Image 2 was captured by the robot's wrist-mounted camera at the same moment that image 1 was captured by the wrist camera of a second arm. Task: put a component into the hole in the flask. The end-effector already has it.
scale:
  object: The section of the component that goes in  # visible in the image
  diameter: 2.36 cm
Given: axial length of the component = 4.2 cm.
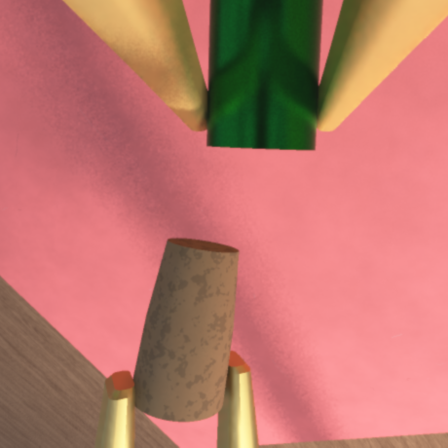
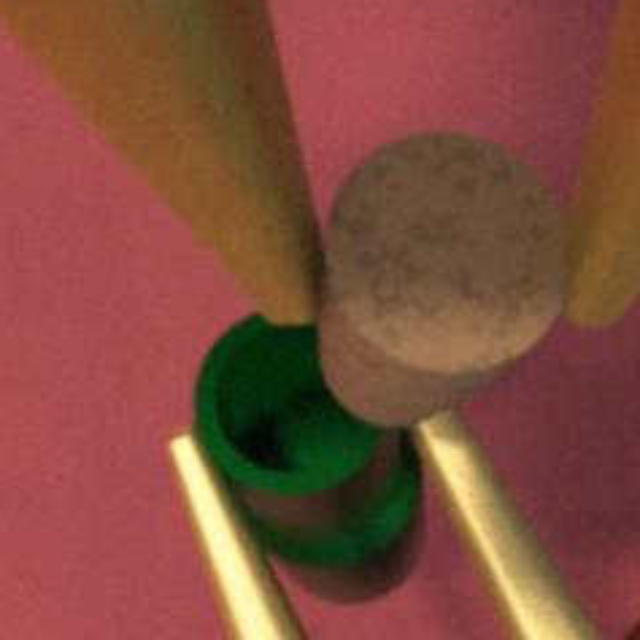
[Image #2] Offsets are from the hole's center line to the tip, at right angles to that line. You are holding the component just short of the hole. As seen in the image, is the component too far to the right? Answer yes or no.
Yes

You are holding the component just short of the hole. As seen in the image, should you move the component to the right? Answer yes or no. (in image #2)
No

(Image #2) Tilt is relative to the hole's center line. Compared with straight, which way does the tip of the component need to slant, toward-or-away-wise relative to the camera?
Toward the camera

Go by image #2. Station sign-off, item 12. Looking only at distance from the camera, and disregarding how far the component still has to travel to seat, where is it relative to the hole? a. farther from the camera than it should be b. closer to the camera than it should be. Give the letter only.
b

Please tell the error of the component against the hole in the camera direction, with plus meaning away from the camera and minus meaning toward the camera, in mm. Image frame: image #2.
-6 mm

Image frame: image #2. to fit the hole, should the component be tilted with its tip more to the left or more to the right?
right

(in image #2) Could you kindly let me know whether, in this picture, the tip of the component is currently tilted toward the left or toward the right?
The tip is tilted toward the left.
